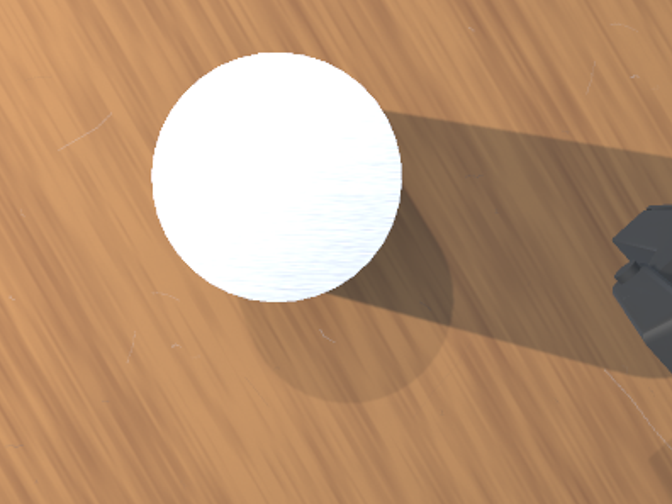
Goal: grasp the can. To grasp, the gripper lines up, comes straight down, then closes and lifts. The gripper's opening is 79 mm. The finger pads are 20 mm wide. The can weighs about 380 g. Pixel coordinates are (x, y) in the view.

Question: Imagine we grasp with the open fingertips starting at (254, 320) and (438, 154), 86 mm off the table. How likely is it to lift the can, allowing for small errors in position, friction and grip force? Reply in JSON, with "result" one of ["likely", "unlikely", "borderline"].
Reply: {"result": "borderline"}
